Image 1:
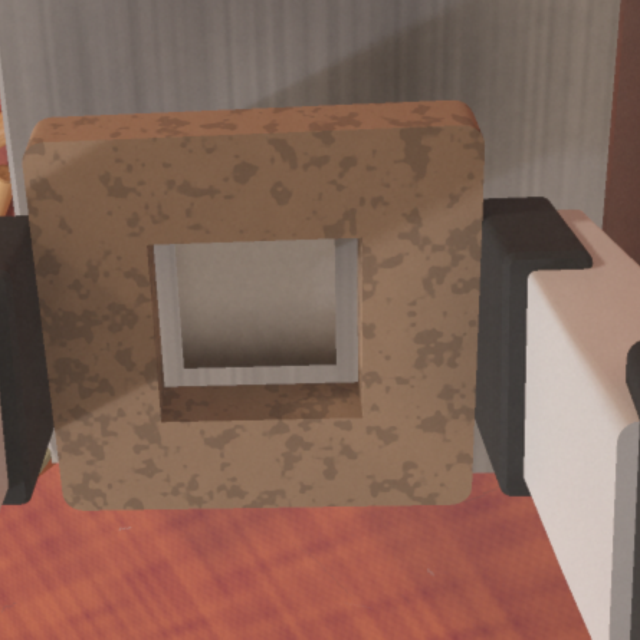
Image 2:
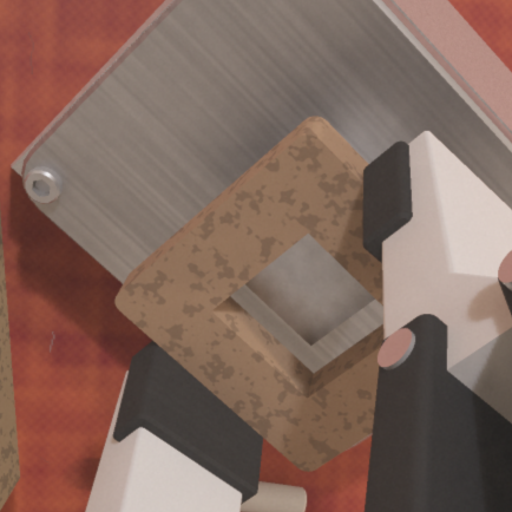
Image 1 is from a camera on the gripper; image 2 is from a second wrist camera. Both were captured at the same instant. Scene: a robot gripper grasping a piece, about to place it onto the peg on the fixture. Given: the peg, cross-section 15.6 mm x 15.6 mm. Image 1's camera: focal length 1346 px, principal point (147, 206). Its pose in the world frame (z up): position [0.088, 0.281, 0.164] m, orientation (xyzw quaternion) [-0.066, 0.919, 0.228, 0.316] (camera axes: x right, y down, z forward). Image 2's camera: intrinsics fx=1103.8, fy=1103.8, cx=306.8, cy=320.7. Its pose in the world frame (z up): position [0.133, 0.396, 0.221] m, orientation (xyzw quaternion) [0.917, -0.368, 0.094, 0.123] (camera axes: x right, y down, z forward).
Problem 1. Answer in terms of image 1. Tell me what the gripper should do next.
It's lined up and straight, so push it straight on.
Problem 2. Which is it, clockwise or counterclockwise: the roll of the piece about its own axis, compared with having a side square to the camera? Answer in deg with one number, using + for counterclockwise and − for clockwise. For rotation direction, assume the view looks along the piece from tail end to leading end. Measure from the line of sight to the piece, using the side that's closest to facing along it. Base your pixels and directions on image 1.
1
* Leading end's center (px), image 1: (257, 300)
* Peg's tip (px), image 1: (256, 300)
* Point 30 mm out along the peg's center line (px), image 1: (259, 485)
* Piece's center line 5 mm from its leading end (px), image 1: (257, 326)
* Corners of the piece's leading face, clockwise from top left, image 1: (29, 117), (474, 97), (461, 465), (71, 473)
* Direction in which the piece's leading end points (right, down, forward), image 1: [0.07, -0.43, 0.90]
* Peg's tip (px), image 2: (311, 284)
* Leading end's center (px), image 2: (314, 296)
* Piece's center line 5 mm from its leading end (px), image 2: (309, 314)
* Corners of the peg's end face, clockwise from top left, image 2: (237, 277), (312, 217), (386, 290), (310, 346)
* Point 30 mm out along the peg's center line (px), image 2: (274, 409)
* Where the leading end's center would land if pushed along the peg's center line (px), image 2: (316, 289)
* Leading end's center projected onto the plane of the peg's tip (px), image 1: (257, 290)
